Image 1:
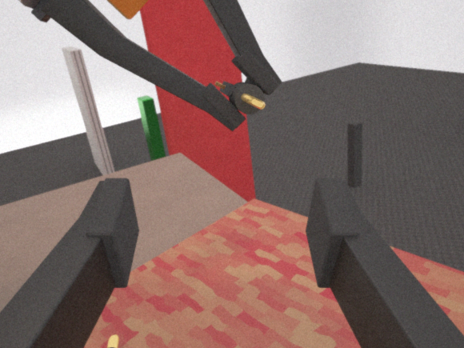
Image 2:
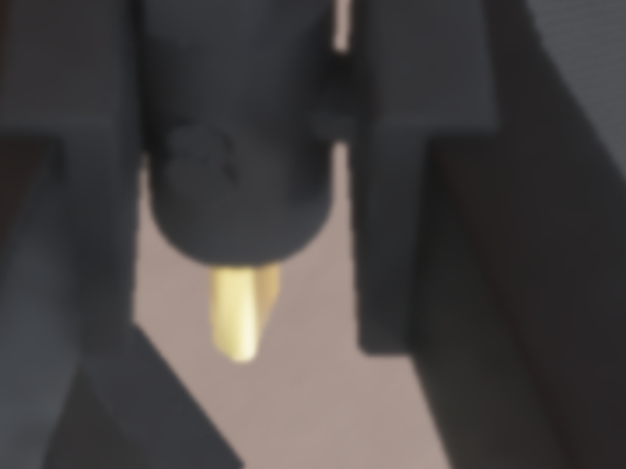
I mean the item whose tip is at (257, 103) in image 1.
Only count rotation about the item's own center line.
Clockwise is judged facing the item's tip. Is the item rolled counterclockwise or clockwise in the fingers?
counterclockwise
